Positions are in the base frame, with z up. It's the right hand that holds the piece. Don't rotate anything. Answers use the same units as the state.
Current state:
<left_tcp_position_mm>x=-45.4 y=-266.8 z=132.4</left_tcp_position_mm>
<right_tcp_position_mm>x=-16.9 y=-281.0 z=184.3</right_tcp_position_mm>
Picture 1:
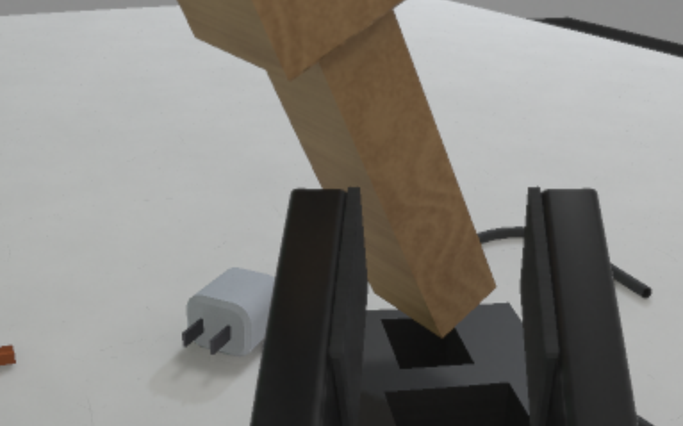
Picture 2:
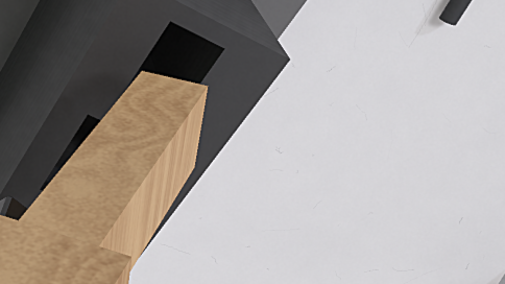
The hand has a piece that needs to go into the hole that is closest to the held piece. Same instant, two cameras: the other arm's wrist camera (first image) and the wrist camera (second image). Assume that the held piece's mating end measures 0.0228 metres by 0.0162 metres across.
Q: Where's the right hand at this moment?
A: x=-16.9 y=-281.0 z=184.3
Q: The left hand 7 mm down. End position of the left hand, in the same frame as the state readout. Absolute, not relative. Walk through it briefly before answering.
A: Now at x=-45.4 y=-266.8 z=132.4
Move by x=0.0 y=0.0 z=-7.0
x: -45.4 + 0.0 = -45.4
y: -266.8 + 0.0 = -266.8
z: 132.4 - 7.0 = 125.4
So: x=-45.4 y=-266.8 z=125.4
